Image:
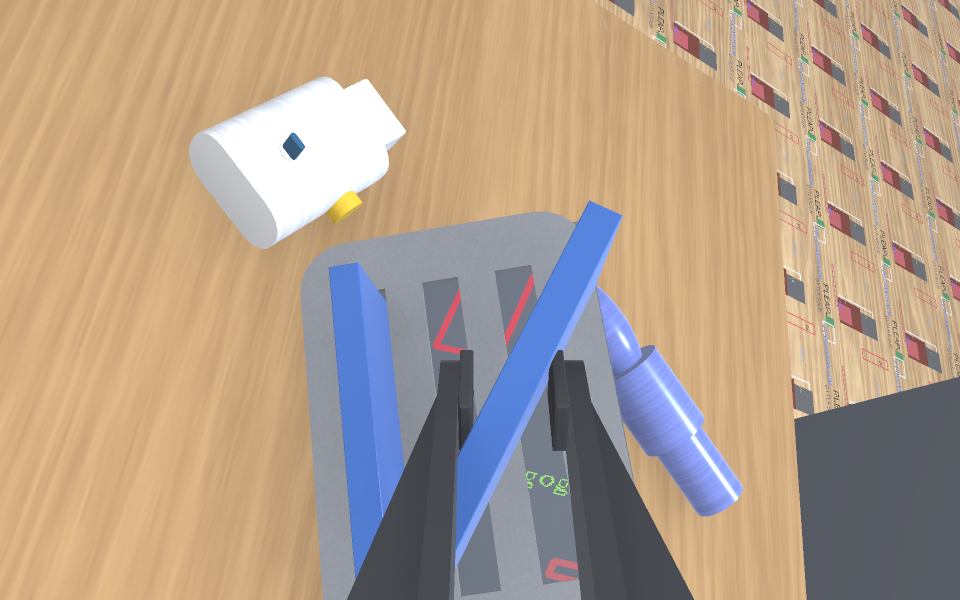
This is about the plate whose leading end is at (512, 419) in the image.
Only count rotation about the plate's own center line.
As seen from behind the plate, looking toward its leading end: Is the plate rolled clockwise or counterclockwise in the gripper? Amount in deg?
clockwise, 27°

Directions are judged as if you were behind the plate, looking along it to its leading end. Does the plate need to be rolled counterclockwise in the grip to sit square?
yes

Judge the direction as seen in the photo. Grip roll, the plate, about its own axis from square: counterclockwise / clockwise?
clockwise

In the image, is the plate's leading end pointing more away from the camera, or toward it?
away
